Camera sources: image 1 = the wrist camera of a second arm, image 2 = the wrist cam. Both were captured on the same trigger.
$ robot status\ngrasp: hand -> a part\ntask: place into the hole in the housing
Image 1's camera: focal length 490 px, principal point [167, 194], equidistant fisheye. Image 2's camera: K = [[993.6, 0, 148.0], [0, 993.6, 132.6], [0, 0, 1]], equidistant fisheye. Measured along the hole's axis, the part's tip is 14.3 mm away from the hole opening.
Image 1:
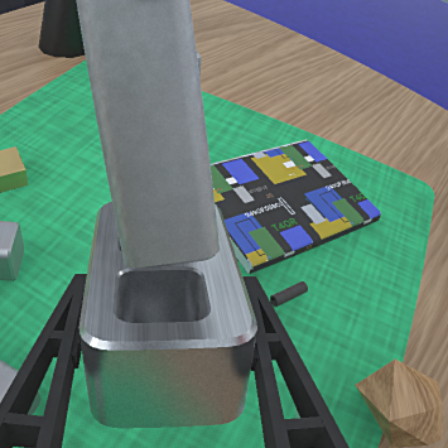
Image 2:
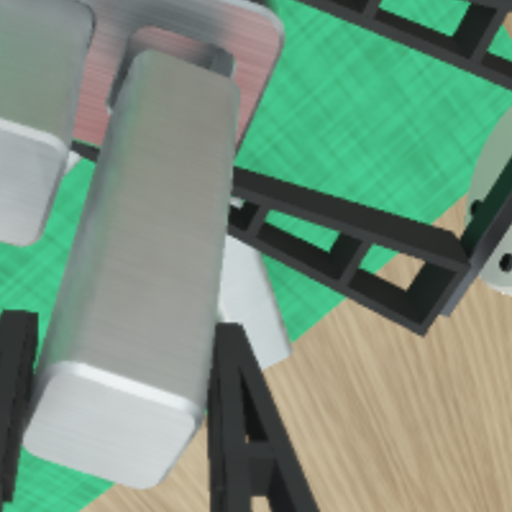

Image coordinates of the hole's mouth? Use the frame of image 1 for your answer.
[161, 292]
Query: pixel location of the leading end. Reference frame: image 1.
[171, 244]
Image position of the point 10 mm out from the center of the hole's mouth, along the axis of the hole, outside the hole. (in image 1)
[161, 260]
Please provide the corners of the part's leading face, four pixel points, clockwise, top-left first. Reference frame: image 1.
[132, 232], [207, 222], [216, 258], [128, 270]
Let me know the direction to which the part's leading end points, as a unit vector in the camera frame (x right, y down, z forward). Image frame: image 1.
[0.14, 0.92, 0.36]
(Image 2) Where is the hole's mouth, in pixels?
[170, 85]
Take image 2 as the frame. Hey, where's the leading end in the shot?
[174, 106]
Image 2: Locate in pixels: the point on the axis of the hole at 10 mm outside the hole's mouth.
[170, 106]
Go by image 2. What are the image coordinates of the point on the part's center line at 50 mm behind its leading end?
[138, 277]
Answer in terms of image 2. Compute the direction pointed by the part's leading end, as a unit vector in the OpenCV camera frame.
[0.13, -0.56, 0.82]
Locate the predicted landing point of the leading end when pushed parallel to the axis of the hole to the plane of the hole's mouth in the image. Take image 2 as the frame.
[173, 75]
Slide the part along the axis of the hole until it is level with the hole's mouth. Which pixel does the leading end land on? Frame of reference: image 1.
[170, 292]
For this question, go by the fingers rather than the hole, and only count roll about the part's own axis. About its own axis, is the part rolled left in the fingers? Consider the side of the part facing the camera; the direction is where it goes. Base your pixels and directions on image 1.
yes
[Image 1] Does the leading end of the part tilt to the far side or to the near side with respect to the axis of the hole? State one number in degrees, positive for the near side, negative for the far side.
4
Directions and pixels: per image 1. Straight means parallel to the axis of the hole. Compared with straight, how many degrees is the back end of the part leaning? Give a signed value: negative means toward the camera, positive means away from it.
+4°
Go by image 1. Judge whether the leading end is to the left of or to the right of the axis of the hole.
right
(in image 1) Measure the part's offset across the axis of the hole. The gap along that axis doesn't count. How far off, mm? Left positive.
-2 mm
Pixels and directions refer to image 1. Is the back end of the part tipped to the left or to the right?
left
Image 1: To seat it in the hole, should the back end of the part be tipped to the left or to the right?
right
